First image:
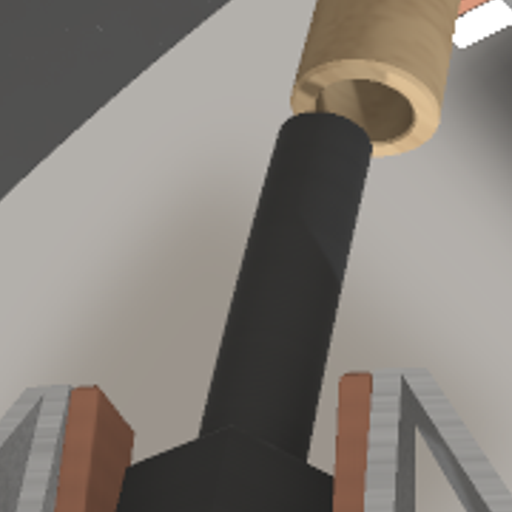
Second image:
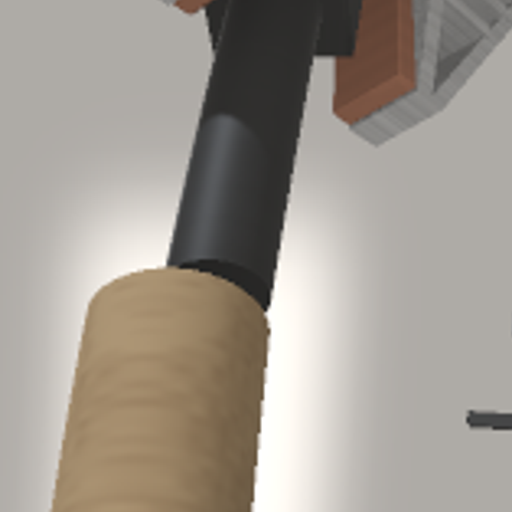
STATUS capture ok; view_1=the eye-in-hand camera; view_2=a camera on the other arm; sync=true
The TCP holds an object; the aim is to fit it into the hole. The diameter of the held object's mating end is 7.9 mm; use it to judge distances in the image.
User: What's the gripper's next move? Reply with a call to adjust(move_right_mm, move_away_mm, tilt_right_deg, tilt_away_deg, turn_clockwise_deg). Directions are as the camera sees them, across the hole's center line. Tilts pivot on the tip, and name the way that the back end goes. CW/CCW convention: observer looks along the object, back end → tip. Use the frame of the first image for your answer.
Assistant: adjust(2.6, -0.3, 1, 2, 0)
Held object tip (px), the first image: (325,143)
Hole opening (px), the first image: (364,113)
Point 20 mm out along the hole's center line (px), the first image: (323,316)
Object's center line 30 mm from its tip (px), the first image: (247,473)
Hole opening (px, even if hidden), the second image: (178,322)
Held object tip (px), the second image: (216,293)
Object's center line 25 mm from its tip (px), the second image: (265,50)
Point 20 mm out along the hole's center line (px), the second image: (213,114)
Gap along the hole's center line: 3.7 mm
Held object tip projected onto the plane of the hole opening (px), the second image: (210,336)
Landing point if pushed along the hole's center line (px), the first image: (332,109)

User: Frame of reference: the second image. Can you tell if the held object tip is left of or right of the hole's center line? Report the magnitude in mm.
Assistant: Right, 2.3 mm
